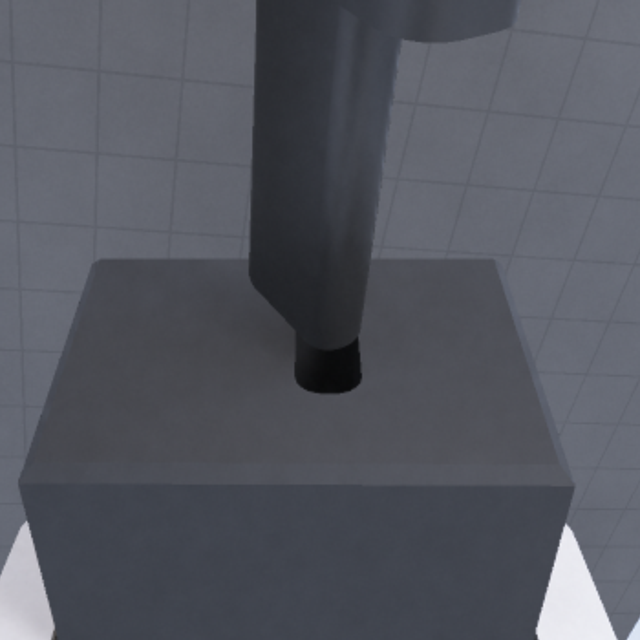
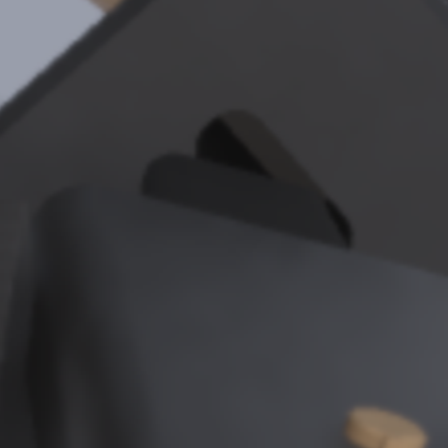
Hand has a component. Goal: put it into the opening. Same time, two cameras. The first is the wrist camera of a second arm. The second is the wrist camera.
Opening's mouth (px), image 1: (327, 347)
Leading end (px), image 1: (302, 305)
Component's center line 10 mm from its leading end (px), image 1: (315, 150)
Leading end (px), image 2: (232, 201)
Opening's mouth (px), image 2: (274, 193)
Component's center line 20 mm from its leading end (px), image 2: (274, 317)
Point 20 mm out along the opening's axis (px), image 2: (266, 283)
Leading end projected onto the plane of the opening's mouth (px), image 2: (233, 193)
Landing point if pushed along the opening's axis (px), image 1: (302, 335)
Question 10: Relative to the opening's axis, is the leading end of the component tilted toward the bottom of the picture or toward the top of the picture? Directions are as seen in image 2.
Up
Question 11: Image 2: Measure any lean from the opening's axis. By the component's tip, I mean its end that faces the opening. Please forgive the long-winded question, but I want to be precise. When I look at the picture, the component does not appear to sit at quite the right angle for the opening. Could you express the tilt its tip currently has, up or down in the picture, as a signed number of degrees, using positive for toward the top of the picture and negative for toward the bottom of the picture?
+3°
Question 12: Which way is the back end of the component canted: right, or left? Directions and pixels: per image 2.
It's canted right.
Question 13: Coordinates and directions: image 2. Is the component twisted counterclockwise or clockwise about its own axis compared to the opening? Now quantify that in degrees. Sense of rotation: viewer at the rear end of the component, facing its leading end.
32 deg counterclockwise
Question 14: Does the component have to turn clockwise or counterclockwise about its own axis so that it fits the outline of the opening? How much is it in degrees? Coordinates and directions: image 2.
32 deg clockwise
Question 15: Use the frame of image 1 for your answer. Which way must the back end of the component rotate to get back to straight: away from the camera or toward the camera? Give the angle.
Away from the camera, 6°
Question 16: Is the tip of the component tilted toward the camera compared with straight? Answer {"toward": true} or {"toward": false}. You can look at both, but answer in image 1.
{"toward": false}
